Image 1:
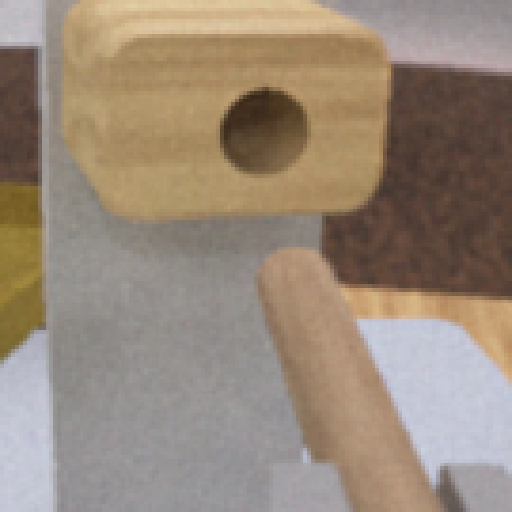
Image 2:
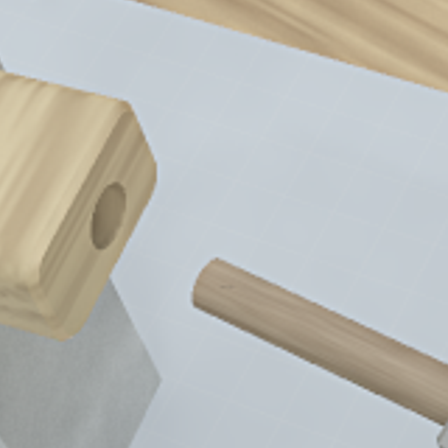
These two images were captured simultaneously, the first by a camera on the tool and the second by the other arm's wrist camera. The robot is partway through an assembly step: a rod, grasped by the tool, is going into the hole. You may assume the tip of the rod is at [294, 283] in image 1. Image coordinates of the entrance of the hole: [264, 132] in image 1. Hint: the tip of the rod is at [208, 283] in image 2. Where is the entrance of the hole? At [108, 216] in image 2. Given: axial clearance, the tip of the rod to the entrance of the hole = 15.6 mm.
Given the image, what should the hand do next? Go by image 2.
Tilt the rod's back end 9° toward the top of the picture and 4° to the far side, pivoting on its tip. Move the rod 6.9 mm toward the top of the picture and 13.7 mm to the near side. Then push it straight in.
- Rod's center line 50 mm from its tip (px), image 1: [374, 488]
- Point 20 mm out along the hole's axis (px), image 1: [315, 175]
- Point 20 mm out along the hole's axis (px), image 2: [211, 243]
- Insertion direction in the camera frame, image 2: [-0.92, -0.21, 0.32]
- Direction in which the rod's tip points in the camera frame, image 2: [-0.85, -0.35, 0.39]
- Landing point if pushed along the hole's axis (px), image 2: [130, 262]
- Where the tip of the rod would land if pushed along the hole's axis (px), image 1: [258, 242]

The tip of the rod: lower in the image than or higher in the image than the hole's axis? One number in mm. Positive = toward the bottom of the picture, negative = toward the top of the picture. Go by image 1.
15.3
